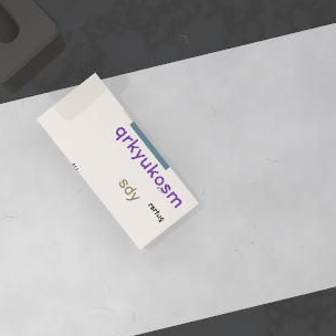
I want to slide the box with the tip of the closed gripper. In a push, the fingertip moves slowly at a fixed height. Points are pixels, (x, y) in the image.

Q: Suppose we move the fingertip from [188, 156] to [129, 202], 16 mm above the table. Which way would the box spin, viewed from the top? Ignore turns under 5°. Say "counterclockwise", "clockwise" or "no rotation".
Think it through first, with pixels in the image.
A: In the image, it goes mostly left.
The center of mass is at [118, 163].
The push's line passes below the center of mass.
Pushing left, below the center of mass, turns it clockwise.
Answer: clockwise
